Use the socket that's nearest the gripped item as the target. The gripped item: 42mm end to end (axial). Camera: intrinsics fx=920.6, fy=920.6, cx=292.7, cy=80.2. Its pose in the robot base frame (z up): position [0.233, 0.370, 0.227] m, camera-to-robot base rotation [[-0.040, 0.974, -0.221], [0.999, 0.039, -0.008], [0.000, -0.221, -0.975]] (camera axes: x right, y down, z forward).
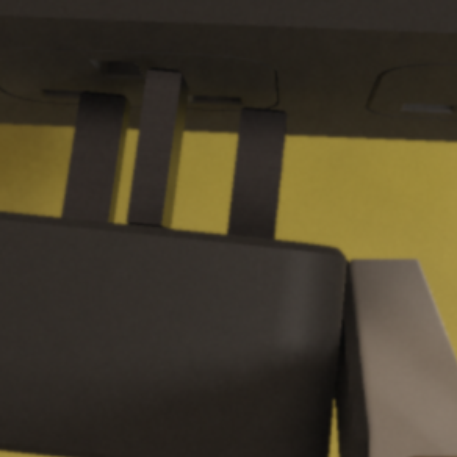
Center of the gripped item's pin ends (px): (177,88)
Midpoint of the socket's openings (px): (129,82)
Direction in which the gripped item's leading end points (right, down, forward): [0.10, -0.97, 0.22]
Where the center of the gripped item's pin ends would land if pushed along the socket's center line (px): (178,72)
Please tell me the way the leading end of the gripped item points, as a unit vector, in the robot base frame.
[-1.00, 0.06, 0.00]
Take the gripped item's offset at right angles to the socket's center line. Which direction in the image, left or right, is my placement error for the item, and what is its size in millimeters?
Right, 6.3 mm
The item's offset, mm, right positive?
6.3 mm
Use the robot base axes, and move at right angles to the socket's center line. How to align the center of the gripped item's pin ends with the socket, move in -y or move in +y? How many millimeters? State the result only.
-y, 7.6 mm
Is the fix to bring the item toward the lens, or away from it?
Away from the lens, 8.8 mm.
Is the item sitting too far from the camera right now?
No
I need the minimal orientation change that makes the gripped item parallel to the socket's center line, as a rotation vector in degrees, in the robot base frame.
[0, 0, 3]
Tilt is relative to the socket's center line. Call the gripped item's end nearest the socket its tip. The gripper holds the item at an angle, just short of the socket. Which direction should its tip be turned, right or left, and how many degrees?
Left, 3.4 degrees
